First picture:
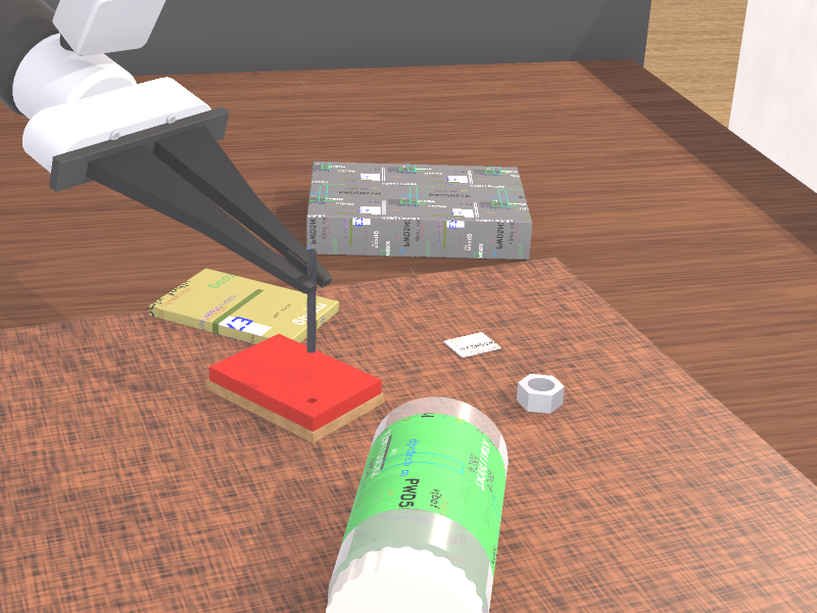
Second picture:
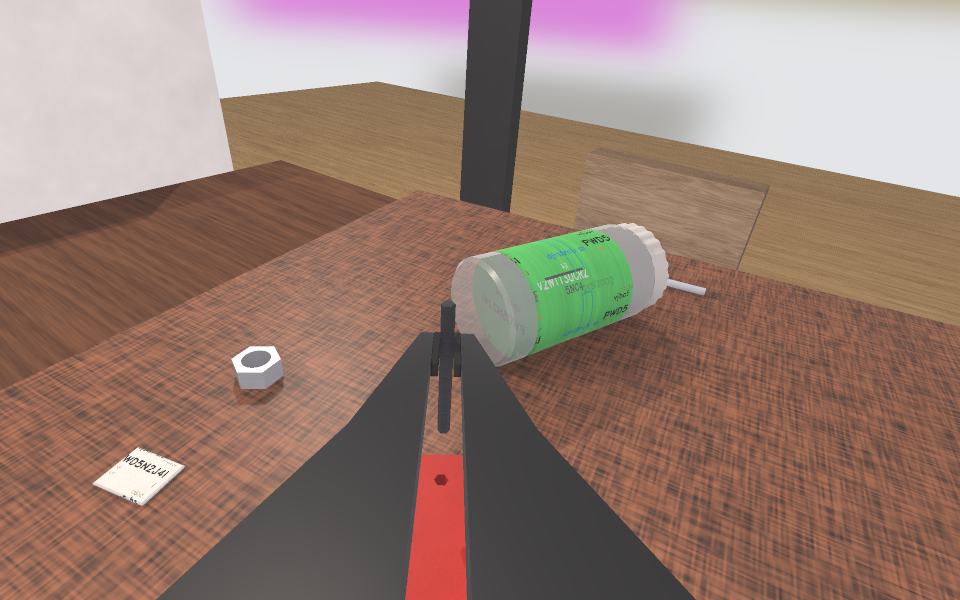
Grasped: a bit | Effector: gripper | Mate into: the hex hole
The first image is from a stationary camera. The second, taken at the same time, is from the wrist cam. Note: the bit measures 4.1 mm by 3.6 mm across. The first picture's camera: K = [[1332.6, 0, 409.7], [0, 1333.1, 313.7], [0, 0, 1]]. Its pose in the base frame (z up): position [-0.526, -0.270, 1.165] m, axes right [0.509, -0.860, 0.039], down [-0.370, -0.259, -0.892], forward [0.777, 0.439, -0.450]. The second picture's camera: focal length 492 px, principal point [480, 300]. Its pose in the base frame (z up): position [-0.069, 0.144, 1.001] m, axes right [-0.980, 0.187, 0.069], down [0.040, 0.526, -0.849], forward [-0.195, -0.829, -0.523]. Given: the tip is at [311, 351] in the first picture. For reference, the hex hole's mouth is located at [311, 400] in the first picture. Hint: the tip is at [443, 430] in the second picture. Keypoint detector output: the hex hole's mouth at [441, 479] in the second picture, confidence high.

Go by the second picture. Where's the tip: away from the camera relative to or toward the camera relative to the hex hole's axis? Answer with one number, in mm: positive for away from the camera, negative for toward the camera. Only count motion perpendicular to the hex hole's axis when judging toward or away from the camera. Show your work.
The second picture: tip at [443, 430], hex hole at [441, 479]
The first picture: tip at [311, 351], hex hole at [311, 400]
Let g be the gap along the axis, d the offset away from the second picture's camera, and s the offset to the right in the second picture
s ≈ 0.0 mm
In the second picture it looks 15.5 mm out along the axis: 0.62 g + 0.79 d = 15.5
In the first picture it looks 21.9 mm out along the axis: 0.86 g - 0.35 d - 0.37 s = 21.9
Solving: g = 25.4 mm, d = -0.3 mm
=> -0.3
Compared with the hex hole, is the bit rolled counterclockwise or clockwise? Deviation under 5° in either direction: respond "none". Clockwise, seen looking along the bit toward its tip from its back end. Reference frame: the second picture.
none
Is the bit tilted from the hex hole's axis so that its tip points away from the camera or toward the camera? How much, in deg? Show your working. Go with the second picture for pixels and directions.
Tip at [443, 430]
30 mm back along its center line: [446, 359]
If it were straight, that would be at [446, 359]
The difference has a component of 0.0 px toward the camera
At about 2.09 px/mm, that's 0.0 / 2.09 = 0.0 mm
Its back end leans asin(0.0 / 30) = 0° that way
=> 0°
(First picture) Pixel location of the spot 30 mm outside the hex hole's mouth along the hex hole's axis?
[311, 342]
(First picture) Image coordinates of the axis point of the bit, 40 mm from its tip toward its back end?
[311, 270]
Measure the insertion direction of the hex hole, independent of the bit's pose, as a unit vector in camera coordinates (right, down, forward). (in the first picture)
[-0.04, 0.89, 0.45]
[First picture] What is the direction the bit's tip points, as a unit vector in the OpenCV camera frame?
[-0.04, 0.89, 0.45]
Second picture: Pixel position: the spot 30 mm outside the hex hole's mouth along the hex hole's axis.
[443, 419]
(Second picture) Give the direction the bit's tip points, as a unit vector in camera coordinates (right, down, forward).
[-0.07, 0.85, 0.52]
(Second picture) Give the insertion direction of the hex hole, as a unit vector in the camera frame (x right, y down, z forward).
[-0.07, 0.85, 0.52]
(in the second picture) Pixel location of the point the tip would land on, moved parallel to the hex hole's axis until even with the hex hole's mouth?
[441, 480]
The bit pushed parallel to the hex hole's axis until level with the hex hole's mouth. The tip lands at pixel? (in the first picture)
[310, 399]
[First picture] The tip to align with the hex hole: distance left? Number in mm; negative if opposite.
-0.2
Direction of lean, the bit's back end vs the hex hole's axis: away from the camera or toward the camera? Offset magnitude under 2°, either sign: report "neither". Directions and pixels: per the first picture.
neither
